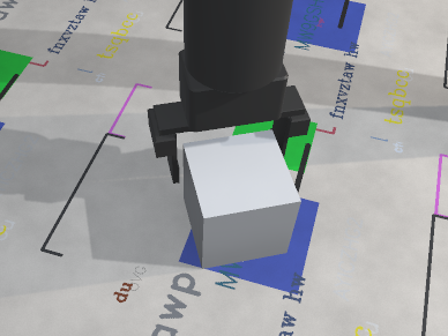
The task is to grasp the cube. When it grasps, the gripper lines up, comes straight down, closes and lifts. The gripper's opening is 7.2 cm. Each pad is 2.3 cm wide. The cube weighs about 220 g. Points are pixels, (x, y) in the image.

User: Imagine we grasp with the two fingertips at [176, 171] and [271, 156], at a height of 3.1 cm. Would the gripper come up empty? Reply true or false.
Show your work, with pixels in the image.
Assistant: Way in: clear.
The fingers overlap it by 3.2 cm from their tips.
Width at the pads: 6.2 cm
Once gripped, the pads press on it head-on.
Weight: about 220 g
Center of mass: [236, 200], 3.0 cm horizontally from the middle of where it's gripped
The pads can hold that.
Answer: false
